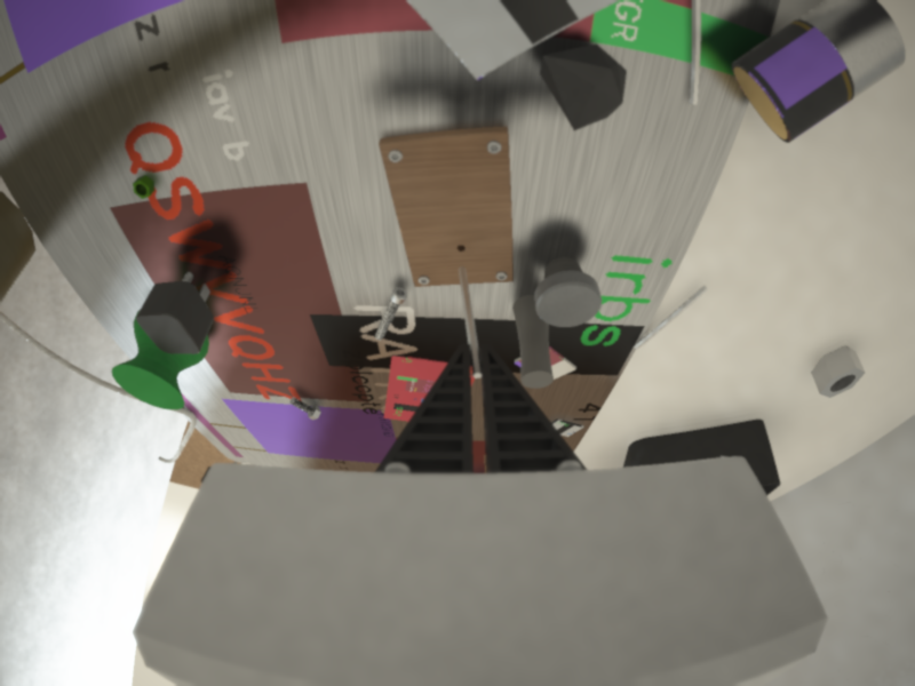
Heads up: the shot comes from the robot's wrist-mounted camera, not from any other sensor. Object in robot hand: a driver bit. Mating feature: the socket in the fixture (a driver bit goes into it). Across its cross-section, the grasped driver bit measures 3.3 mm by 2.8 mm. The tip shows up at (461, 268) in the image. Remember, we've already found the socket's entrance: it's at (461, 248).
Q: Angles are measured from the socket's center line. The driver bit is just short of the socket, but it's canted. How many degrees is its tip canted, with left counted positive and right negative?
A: +6°
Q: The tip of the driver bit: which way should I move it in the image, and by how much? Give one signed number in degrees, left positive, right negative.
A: -6°
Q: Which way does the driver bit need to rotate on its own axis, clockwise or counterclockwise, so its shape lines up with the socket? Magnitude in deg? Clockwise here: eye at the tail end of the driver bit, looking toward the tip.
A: Hard to tell from this view: somewhere between 7 degrees clockwise and 40 degrees counterclockwise. I'd look again from closer, or from another side.
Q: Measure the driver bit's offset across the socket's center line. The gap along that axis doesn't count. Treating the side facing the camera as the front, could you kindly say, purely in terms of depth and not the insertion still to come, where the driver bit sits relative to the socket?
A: Behind it
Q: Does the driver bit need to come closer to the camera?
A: Yes.
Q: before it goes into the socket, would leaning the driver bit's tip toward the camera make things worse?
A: no
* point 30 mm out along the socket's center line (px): (459, 299)
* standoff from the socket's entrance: 8.0 mm
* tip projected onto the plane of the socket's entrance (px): (462, 256)
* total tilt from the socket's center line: 9 degrees
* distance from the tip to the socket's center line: 4.7 mm
